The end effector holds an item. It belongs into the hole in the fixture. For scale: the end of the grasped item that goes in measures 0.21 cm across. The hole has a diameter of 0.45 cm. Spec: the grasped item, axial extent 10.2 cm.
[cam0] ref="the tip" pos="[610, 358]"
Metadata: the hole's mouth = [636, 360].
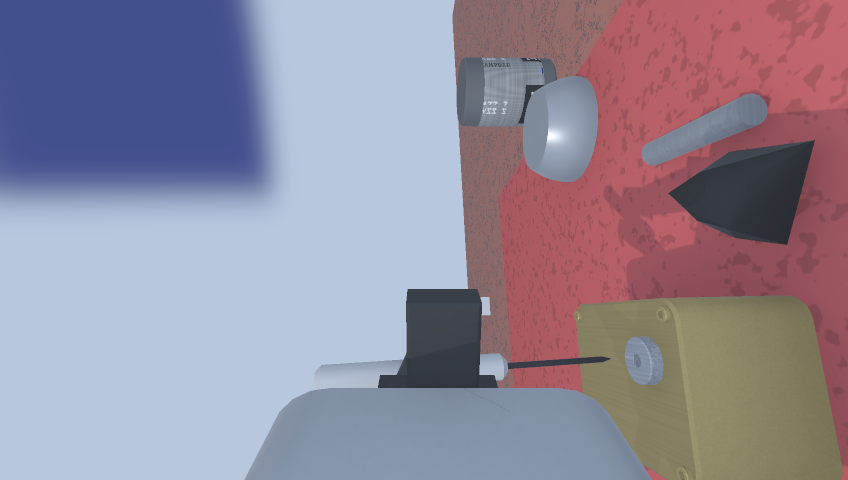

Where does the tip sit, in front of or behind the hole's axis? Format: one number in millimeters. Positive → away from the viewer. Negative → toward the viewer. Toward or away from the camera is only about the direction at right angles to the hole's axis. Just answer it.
+1
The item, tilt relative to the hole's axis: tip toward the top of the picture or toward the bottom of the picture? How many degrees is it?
2° up
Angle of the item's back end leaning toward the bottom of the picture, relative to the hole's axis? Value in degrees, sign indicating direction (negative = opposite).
+2
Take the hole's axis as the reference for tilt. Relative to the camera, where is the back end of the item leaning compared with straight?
Toward the camera
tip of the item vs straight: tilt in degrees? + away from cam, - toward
+4°
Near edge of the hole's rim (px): [640, 360]
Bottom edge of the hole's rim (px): [638, 367]
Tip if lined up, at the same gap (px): [612, 361]
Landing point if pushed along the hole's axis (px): [634, 357]
